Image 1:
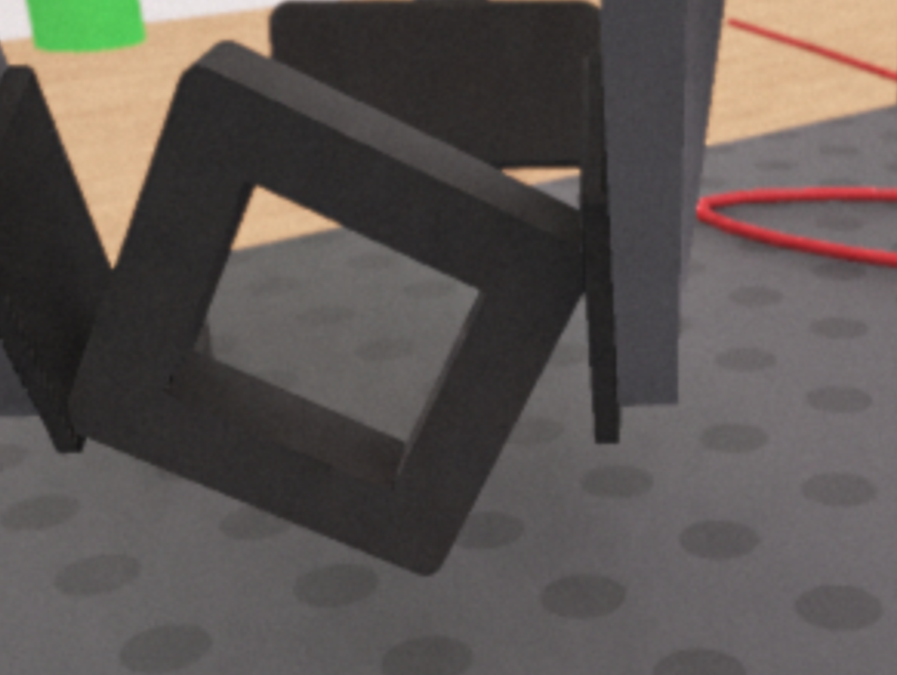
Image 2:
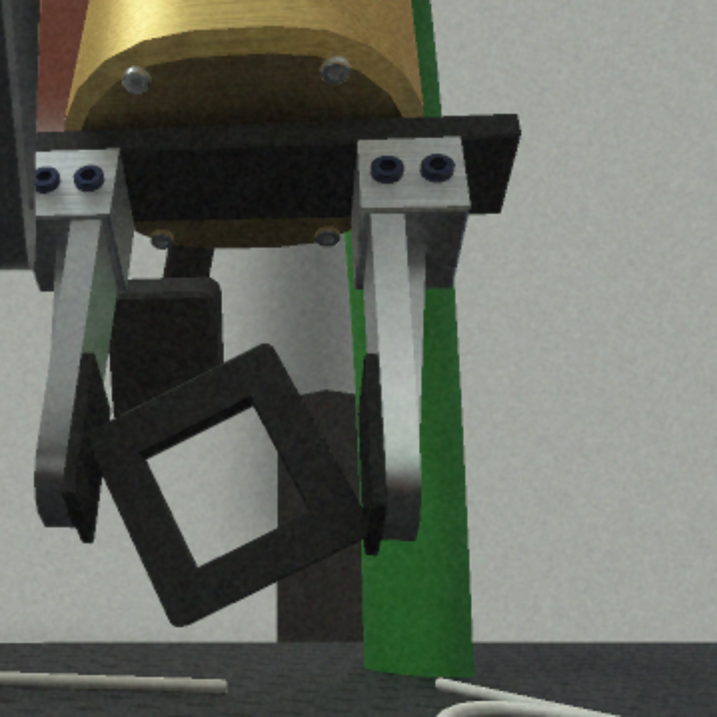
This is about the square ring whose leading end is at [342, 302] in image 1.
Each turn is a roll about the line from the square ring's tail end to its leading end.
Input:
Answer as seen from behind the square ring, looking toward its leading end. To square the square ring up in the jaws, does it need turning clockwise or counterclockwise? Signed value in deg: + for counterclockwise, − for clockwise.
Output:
28
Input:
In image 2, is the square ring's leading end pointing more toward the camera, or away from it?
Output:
Toward
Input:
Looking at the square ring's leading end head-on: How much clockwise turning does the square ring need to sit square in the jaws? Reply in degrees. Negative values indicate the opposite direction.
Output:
28
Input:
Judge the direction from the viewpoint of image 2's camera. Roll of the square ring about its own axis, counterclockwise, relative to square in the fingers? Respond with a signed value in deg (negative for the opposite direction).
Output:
28
